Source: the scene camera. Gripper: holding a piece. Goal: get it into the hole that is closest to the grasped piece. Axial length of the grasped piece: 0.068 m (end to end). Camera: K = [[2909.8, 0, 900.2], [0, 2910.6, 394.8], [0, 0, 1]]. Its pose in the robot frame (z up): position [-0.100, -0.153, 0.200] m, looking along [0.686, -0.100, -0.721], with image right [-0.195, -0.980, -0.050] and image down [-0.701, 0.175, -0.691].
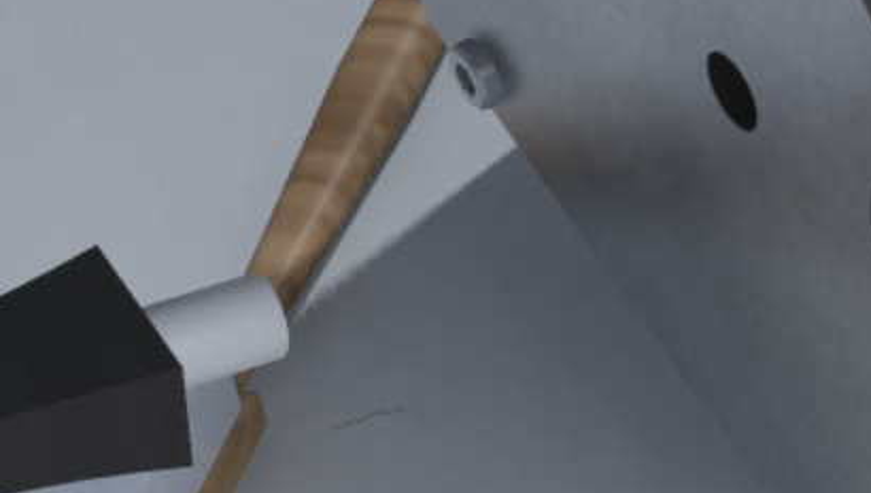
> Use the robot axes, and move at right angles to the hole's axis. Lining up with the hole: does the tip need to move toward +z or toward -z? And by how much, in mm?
0 mm
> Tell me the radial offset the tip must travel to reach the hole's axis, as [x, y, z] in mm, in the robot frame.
[-1.5, -0.7, 0.4]
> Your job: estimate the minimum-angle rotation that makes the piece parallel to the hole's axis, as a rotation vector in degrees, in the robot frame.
[-8, -4, 4]
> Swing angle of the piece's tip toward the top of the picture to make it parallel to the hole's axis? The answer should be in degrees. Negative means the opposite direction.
9
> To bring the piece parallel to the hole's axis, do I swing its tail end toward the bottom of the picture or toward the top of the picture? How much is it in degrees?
9° down
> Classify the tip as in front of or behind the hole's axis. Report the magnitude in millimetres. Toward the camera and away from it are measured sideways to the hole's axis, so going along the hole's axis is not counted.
1 mm behind
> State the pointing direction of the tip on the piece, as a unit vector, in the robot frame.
[0.37, -0.91, -0.16]
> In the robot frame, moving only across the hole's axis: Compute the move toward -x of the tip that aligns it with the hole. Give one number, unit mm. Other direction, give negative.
1
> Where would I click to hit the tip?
x=270, y=314
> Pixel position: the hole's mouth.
x=732, y=91
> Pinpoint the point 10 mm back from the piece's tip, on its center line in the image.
x=134, y=357
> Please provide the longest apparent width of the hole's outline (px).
88
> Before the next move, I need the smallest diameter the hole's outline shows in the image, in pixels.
34
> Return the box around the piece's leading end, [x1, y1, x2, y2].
[252, 271, 290, 357]
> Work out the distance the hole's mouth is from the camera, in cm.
21.9 cm
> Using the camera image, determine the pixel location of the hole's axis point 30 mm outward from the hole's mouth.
x=383, y=270
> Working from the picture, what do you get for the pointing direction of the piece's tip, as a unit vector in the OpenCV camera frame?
[0.83, -0.31, 0.46]
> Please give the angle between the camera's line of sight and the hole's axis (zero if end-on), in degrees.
67
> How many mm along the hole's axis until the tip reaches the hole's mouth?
38 mm
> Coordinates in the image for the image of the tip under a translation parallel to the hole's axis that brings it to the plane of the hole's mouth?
x=720, y=84
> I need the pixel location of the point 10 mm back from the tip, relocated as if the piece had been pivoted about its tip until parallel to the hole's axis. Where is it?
x=142, y=380
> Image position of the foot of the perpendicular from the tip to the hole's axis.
x=281, y=323
